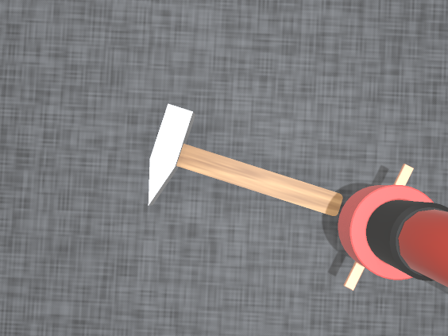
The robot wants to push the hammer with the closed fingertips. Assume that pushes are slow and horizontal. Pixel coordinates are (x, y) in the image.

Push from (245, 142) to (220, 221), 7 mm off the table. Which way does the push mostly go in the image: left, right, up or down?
down

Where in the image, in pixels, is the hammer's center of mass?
(178, 150)

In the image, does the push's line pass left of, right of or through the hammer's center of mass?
Right of it

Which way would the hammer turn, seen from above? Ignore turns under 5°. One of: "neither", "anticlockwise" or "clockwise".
clockwise
